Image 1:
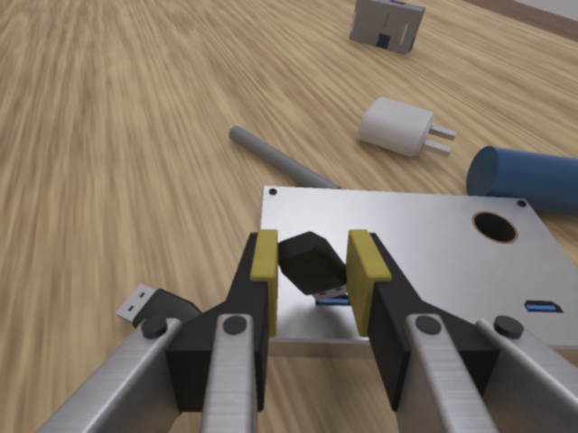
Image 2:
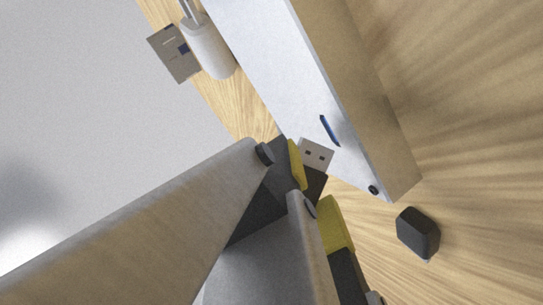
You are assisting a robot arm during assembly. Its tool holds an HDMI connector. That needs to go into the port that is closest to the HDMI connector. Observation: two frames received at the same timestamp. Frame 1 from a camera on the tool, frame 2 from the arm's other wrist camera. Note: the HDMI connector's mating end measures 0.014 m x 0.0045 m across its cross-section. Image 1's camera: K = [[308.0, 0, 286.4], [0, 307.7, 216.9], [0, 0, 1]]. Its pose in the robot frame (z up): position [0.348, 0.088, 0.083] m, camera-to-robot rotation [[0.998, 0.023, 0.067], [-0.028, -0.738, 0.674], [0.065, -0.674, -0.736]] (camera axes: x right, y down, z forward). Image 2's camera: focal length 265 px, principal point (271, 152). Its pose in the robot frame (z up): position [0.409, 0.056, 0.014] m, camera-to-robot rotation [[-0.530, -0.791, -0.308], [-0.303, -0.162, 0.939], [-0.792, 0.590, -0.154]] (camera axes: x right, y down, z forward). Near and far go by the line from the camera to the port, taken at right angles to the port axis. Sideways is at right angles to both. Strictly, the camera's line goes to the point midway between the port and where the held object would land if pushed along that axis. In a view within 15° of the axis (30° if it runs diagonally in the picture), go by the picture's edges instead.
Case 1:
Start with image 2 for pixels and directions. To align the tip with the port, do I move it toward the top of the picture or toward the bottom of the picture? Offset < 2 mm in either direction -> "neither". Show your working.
Tip at (316, 143), port at (329, 130)
Gap along the axis ≈ 6.5 mm
Pushed straight in, it lands at (330, 133)
Its miss has a component of 2.4 px toward the bottom of the picture
Scale that way ≈ 2.72 px/mm
Offset = 2.4 / 2.72 = 0.9 mm
=> neither
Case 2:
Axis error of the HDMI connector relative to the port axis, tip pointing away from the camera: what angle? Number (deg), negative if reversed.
-16
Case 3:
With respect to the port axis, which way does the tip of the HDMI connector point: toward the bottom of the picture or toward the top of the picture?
Up
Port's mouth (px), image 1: (334, 299)
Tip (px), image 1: (334, 291)
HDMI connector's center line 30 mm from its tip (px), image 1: (294, 245)
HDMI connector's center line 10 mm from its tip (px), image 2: (306, 168)
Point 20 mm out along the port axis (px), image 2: (286, 163)
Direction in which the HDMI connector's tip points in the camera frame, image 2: [0.38, -0.92, -0.07]
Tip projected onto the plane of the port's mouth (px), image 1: (331, 299)
